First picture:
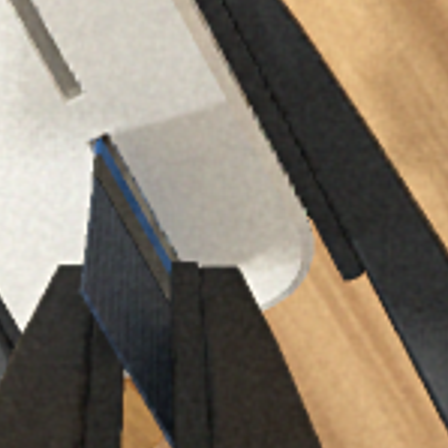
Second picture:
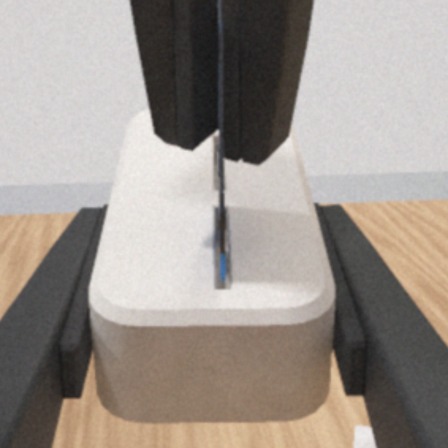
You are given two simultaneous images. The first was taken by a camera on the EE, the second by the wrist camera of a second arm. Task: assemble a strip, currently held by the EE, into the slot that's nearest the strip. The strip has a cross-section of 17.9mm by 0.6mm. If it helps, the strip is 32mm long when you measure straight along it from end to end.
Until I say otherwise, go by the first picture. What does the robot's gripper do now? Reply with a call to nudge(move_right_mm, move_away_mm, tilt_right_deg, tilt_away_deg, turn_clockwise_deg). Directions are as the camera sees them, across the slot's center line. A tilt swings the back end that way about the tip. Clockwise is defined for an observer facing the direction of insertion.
nudge(0.3, 0.5, 0, 0, 0)
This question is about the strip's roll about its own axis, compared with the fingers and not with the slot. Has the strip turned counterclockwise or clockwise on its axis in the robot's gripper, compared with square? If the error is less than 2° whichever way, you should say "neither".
Counterclockwise
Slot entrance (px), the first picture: (144, 220)
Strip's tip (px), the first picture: (142, 216)
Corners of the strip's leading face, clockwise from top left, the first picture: (96, 142), (102, 139), (186, 289), (181, 292)
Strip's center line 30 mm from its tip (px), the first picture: (139, 371)
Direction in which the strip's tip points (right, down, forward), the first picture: [0.01, -0.20, 0.98]
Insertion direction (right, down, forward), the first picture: [0.01, -0.20, 0.98]
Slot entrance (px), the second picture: (221, 243)
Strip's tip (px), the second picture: (221, 239)
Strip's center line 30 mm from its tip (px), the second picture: (219, 29)
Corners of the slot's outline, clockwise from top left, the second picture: (214, 205), (226, 205), (230, 288), (216, 288)
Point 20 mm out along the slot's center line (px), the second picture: (221, 107)
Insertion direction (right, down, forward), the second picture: [0.01, 0.94, 0.33]
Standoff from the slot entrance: 0.2 mm
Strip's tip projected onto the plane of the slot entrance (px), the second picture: (221, 241)
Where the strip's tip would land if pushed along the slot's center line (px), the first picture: (142, 216)
